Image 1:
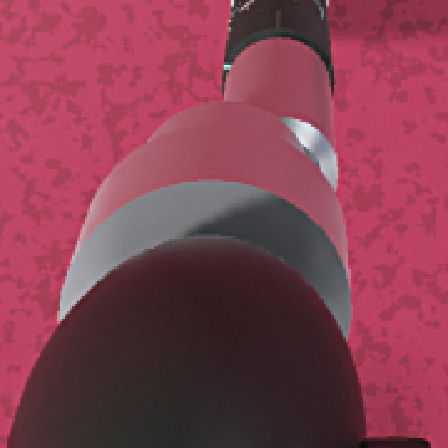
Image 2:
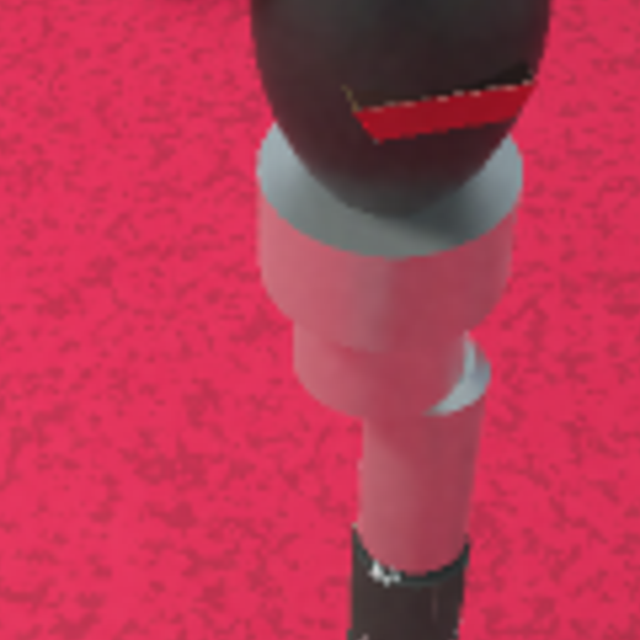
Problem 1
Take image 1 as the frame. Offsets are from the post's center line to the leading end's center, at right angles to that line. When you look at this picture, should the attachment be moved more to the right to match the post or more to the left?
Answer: right
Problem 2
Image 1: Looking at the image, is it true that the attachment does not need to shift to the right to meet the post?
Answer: No
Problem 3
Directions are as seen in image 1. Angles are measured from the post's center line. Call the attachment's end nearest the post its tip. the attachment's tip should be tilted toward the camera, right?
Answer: no
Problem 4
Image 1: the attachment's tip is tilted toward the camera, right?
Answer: yes
